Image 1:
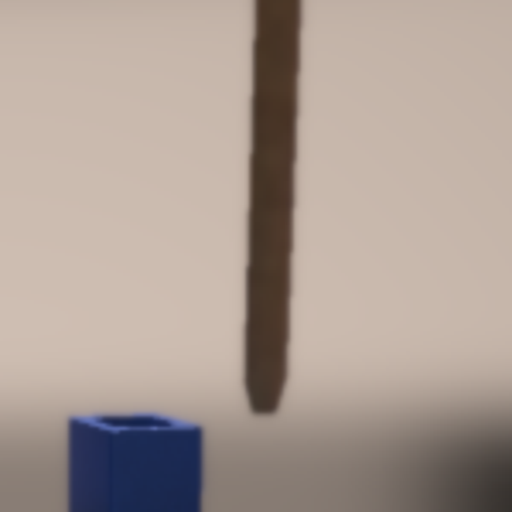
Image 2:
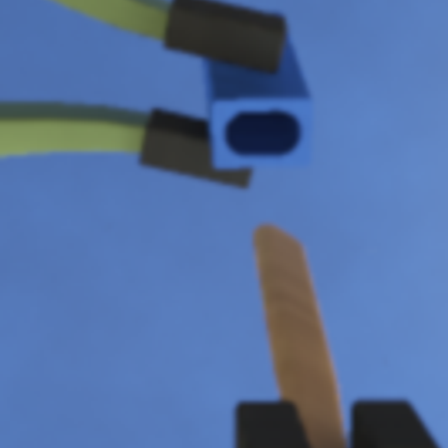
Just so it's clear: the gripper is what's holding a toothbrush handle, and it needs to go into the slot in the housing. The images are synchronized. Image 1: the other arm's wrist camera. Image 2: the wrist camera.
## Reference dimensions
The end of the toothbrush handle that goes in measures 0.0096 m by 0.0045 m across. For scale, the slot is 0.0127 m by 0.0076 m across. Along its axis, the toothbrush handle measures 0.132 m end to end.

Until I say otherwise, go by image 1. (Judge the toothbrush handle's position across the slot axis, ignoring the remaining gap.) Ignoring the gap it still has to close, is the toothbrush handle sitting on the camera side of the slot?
No

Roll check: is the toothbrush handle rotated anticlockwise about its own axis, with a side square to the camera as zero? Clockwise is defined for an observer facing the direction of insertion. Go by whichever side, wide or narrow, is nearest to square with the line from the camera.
No

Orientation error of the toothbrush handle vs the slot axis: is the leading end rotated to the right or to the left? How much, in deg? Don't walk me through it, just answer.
0.0°

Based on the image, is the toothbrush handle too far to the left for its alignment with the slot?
No

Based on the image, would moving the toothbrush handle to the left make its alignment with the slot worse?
No

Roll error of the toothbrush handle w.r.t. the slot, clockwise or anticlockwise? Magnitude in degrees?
Clockwise, 32.6°
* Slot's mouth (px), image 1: [133, 421]
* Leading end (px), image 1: [264, 412]
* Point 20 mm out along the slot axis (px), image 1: [135, 241]
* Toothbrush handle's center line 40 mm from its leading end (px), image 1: [276, 54]
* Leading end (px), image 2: [276, 235]
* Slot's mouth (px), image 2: [262, 133]
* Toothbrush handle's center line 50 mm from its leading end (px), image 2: [303, 366]
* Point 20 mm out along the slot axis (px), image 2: [271, 173]
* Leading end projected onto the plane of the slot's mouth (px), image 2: [276, 234]
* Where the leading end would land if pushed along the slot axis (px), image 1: [264, 413]

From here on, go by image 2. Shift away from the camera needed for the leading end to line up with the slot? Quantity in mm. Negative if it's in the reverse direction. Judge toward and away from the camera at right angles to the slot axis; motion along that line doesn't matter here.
-17.5

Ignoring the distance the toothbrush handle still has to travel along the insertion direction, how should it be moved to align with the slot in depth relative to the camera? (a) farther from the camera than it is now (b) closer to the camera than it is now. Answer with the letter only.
b
